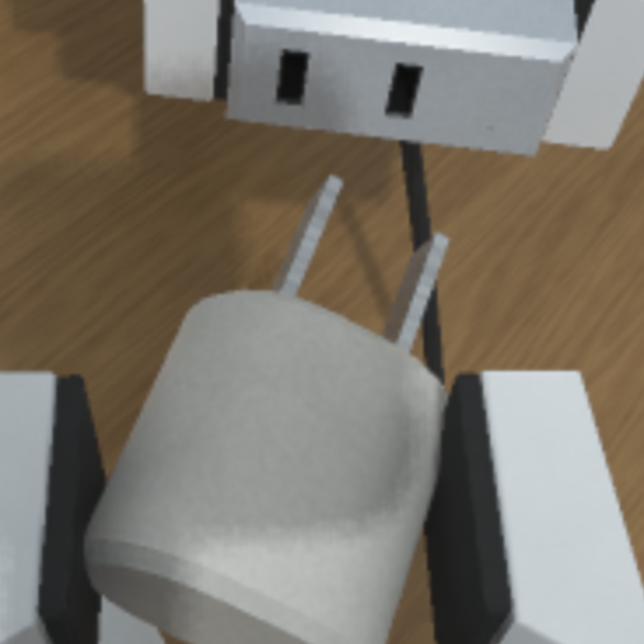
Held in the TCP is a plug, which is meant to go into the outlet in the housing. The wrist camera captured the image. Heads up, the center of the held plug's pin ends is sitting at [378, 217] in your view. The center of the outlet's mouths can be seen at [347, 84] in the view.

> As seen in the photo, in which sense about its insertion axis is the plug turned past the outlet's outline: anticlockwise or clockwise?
clockwise
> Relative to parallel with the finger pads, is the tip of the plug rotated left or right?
right
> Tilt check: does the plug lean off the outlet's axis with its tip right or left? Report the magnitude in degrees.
right, 15°
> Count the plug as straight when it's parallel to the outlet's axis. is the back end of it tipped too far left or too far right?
left
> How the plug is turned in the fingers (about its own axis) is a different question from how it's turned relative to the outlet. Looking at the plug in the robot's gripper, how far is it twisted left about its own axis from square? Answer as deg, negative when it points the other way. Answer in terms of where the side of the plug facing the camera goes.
-19
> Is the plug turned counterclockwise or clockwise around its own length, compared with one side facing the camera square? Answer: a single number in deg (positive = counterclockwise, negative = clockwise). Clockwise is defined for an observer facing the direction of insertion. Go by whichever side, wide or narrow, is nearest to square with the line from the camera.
-13
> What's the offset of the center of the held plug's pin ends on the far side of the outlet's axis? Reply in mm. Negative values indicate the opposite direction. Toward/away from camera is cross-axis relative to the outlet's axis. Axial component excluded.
3
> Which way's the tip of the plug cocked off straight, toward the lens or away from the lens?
Toward
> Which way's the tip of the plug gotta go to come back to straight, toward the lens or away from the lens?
Away
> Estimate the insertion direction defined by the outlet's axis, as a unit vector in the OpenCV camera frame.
[0.10, -0.80, 0.60]
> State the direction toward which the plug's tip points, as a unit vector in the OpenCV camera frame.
[0.36, -0.82, 0.45]
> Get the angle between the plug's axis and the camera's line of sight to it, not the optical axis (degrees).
56°
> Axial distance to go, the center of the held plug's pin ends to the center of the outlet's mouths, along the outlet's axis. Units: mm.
17 mm
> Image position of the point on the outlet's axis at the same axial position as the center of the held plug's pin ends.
[339, 196]
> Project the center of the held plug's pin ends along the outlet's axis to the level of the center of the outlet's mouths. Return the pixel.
[383, 106]
